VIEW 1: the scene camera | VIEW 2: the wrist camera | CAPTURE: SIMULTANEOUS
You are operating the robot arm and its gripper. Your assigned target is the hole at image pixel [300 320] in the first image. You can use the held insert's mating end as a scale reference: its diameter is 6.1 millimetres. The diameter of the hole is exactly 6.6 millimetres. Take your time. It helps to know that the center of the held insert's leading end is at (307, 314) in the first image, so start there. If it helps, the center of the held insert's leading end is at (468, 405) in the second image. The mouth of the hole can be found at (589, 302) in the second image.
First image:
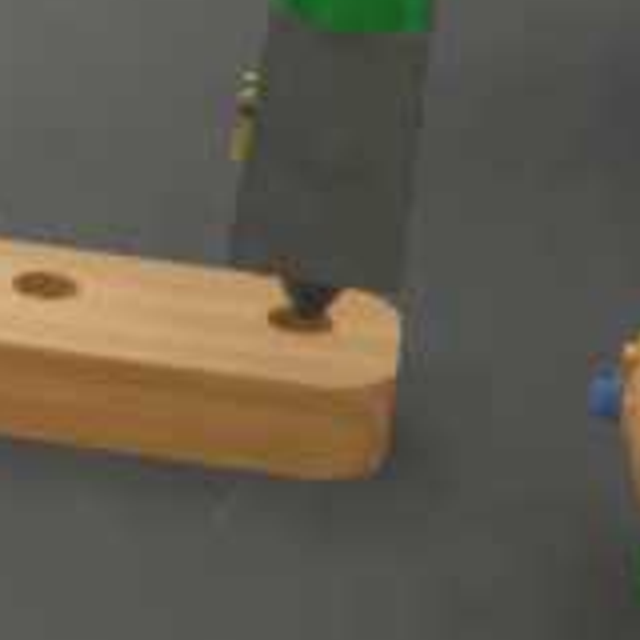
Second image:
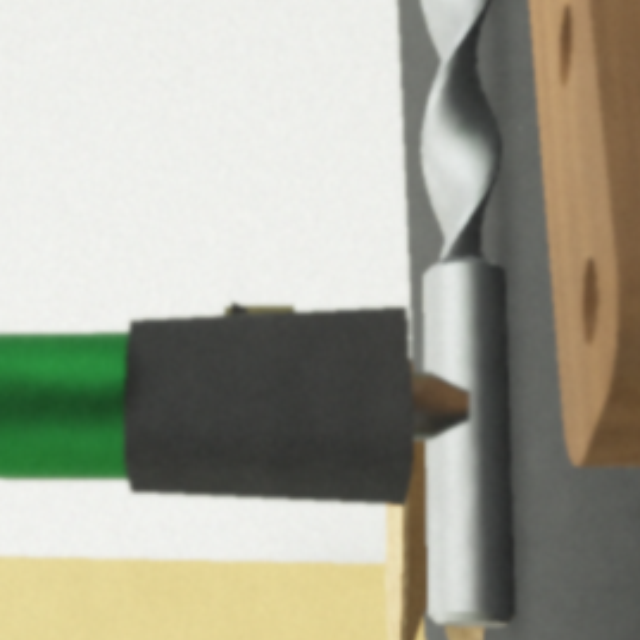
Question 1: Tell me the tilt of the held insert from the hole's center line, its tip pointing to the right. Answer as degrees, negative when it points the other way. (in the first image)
-1
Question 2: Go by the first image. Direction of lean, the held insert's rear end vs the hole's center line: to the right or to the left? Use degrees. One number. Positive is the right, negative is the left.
1
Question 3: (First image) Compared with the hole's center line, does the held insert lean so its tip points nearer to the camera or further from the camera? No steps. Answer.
Nearer
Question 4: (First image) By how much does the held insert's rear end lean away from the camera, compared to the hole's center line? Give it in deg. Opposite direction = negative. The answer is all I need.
3
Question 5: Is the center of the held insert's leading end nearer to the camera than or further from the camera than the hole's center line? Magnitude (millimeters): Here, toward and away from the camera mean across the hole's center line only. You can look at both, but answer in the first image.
Nearer, 15.5 mm
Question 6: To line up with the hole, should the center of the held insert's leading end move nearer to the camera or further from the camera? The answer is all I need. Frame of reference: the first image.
Further
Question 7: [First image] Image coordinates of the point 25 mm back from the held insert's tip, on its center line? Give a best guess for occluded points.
(346, 53)
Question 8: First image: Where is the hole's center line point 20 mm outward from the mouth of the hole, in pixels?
(326, 125)
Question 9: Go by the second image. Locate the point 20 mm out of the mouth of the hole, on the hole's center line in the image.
(316, 308)
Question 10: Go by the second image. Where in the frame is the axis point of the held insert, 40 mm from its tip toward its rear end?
(10, 406)
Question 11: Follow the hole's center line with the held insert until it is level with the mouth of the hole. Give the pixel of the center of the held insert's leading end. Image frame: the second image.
(559, 405)
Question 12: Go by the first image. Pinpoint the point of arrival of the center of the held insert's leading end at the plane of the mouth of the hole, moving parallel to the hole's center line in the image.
(297, 387)
